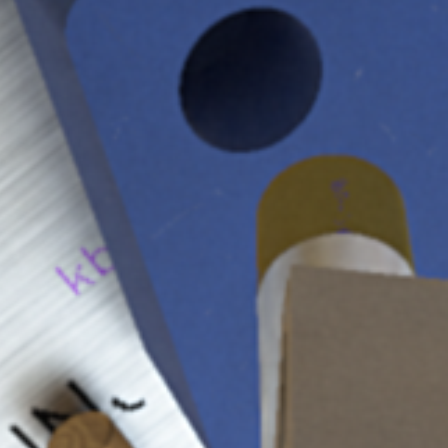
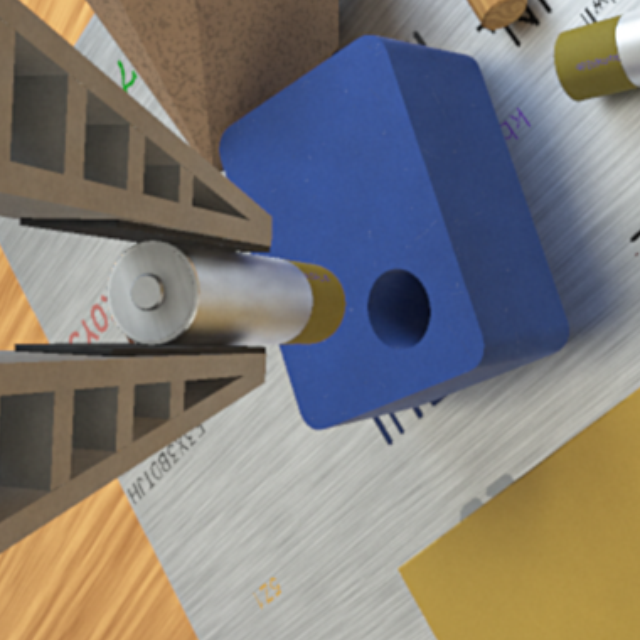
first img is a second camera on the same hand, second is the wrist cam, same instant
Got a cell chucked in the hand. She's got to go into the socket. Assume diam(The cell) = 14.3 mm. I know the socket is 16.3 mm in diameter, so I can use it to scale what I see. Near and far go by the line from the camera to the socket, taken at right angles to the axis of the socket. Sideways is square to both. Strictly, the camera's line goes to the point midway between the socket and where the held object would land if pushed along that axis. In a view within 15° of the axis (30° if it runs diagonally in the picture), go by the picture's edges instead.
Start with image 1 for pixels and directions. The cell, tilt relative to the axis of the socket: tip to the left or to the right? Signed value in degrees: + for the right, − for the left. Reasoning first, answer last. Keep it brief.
Tip at (330, 218)
10 mm back along its center line: (335, 275)
If it were straight, that would be at (371, 265)
The difference has a component of 33.8 px to the left
At about 11.12 px/mm, that's 33.8 / 11.12 = 3.0 mm
Its back end leans asin(3.0 / 10) = 17° that way, so its tip points to the right
Answer: +17
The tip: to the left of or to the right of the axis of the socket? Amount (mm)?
Left, 3.2 mm
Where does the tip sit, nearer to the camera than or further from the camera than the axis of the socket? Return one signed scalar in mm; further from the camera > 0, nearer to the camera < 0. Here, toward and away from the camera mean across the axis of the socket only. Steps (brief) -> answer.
Image 1: tip at (330, 218), socket at (251, 81)
Image 2: tip at (309, 304), socket at (398, 309)
Let g be the gap along the axis, d the offset away from image 1's camera, and s the offset to the right in image 1
s ≈ -3.2 mm
In image 1 it looks 14.4 mm out along the axis: 0.5 g + 0.87 d + 0.01 s = 14.4
In image 2 it looks -2.8 mm across the axis (down is positive): -0.8 d + 0.6 s = -2.8
Solving: g = 27.0 mm, d = 1.1 mm
Answer: +1.1
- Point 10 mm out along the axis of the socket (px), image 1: (285, 118)
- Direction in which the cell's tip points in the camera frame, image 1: [0.00, -0.63, 0.77]
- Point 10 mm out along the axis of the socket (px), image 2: (365, 313)
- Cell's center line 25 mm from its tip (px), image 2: (241, 299)
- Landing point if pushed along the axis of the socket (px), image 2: (404, 294)
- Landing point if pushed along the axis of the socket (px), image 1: (234, 108)
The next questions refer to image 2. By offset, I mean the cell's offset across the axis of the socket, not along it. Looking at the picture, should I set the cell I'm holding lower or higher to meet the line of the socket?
lower
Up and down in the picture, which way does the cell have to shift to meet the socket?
Down
